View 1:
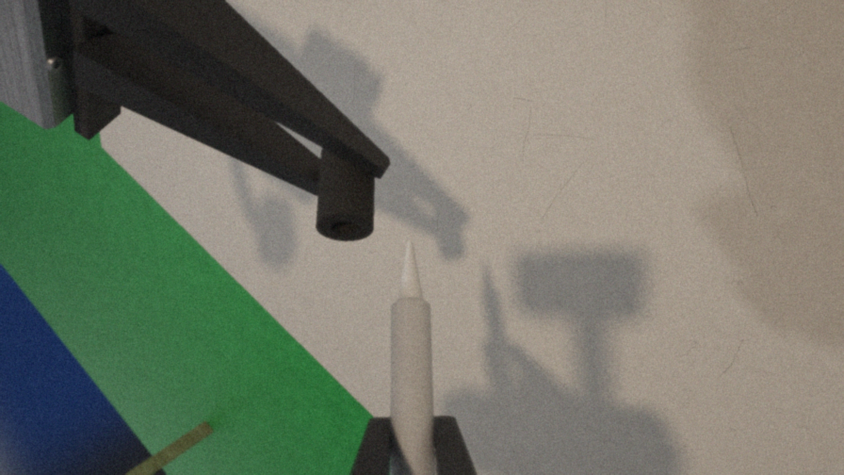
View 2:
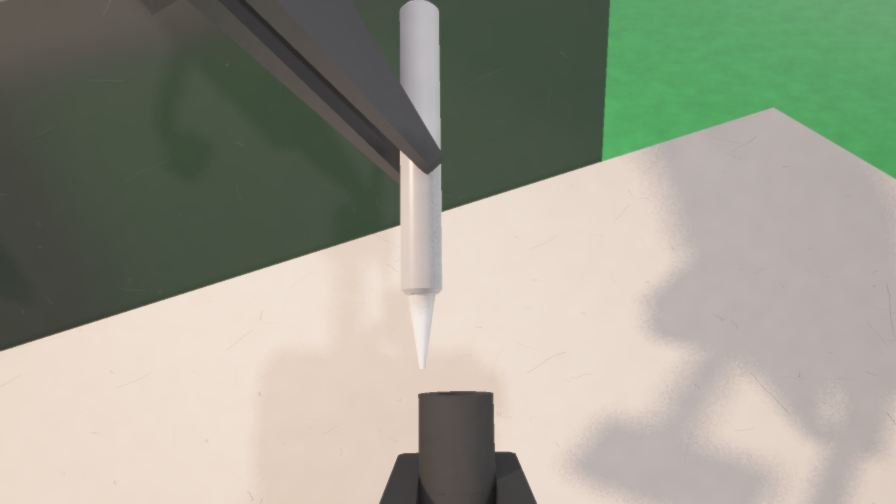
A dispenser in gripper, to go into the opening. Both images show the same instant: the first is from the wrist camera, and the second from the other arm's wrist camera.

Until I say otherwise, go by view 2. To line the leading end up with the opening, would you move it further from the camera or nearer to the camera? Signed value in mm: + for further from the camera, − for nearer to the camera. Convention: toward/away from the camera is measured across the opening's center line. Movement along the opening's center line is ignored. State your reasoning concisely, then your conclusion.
View 2: leading end at [422, 368], opening at [455, 393]
View 1: leading end at [410, 241], opening at [344, 228]
Let g be the gap along the axis, d the offset away from view 2's camera, and s the offset to the right in view 2
s ≈ -7.2 mm
In view 2 it looks 5.6 mm out along the axis: 1.0 g + 0.07 d = 5.6
In view 1 it looks 17.0 mm across the axis (right is positive): 0.97 d - 0.26 s = 17.0
Solving: g = 4.5 mm, d = 15.6 mm
Answer: -15.6
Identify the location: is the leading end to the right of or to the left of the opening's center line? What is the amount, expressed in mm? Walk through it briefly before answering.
Leading end at [422, 368], opening at [455, 393]
Gap along the axis ≈ 4.6 mm
Pushed straight in, it lands at [422, 389]
Its miss has a component of 33.2 px to the left
Scale that way ≈ 4.63 px/mm
Offset = 33.2 / 4.63 = 7.2 mm
Answer: 7.2 mm left
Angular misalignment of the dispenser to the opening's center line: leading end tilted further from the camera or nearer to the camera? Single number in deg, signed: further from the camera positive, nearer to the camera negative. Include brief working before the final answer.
If it were straight, the dispenser would be seen about 88° from end-on
It's seen about 88° from end-on
Its tail end leans 88 - 88 = 0°
Answer: 0
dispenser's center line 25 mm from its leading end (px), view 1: [411, 333]
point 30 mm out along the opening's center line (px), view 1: [339, 337]
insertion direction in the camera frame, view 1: [-0.02, -0.88, 0.47]
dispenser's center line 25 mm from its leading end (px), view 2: [421, 260]
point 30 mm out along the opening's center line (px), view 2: [453, 248]
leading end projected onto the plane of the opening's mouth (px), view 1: [409, 226]
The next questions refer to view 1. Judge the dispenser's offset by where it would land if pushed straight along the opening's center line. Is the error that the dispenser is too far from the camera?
No
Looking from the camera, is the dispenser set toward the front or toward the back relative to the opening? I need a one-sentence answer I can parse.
It is set toward the front.
